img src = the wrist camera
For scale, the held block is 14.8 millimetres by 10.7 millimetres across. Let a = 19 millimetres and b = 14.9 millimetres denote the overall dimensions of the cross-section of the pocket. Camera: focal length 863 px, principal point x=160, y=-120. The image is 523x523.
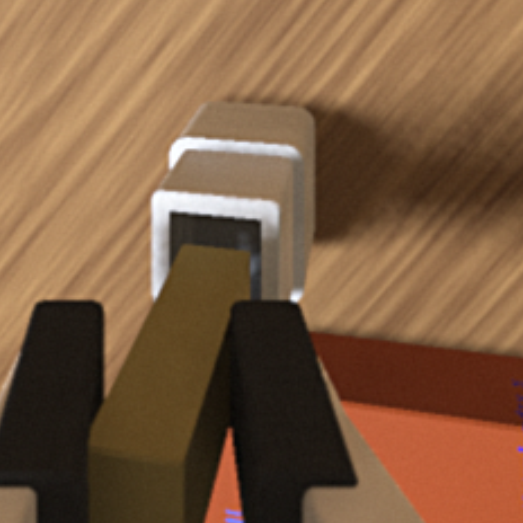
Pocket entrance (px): x=215, y=274
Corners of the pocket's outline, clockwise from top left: x=169, y=210, x=261, y=219, x=262, y=339, x=169, y=327
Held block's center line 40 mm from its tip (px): x=152, y=468
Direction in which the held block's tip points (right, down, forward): [0.24, -0.02, 0.97]
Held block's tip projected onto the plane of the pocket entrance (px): x=219, y=286
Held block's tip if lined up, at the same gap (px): x=212, y=280
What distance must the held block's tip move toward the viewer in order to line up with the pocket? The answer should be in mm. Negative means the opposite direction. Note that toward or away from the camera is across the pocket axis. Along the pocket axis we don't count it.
1.6
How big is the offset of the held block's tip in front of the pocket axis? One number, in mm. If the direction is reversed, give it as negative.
-1.6
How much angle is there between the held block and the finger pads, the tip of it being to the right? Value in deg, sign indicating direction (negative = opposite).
14
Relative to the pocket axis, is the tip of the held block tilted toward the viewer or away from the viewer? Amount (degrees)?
0 deg
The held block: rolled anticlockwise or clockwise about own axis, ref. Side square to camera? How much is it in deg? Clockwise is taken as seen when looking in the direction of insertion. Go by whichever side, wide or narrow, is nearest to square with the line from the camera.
Anticlockwise, 19 deg
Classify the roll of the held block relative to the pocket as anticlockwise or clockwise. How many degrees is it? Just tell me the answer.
0 deg
